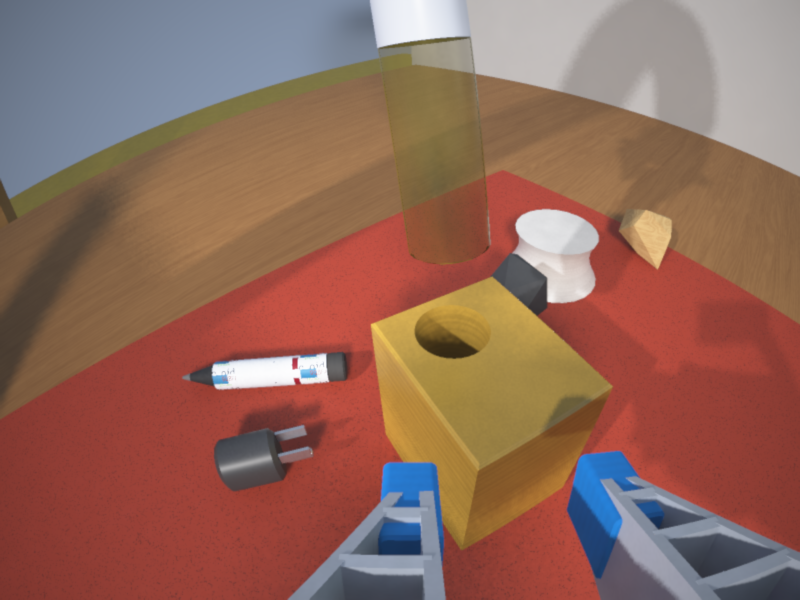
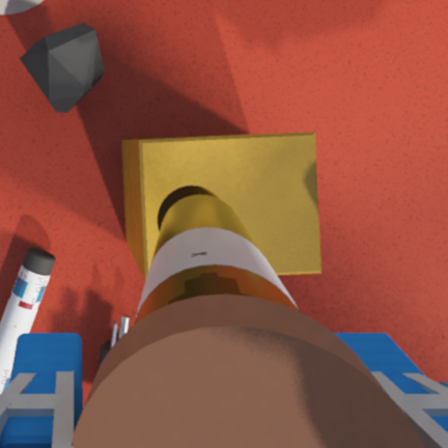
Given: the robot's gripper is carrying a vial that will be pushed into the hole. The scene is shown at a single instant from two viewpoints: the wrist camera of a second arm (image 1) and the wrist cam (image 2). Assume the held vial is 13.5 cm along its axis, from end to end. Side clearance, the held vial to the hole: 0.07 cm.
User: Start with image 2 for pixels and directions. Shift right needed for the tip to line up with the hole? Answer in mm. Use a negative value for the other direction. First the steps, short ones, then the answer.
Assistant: Tip at (201, 233), hole at (192, 220)
Gap along the axis ≈ 34.0 mm
Pushed straight in, it lands at (180, 218)
Its miss has a component of 11.1 px left
Scale that way ≈ 2.43 px/mm
Offset = 11.1 / 2.43 = 4.6 mm
So: 4.6
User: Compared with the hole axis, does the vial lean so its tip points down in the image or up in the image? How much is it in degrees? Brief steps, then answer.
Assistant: Tip at (201, 233)
50 mm back along its center line: (206, 270)
If it were straight, that would be at (250, 270)
The difference has a component of 1.3 px down in the image
At about 4.0 px/mm, that's 1.3 / 4.0 = 0.3 mm
Its back end leans asin(0.3 / 50) = 0° that way
So: 0°
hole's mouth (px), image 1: (452, 330)
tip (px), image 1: (449, 248)
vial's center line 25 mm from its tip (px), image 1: (441, 175)
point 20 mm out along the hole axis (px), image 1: (454, 288)
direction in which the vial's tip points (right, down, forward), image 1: [0.14, 0.86, 0.50]
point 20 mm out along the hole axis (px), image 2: (204, 228)
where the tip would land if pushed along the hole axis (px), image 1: (447, 322)
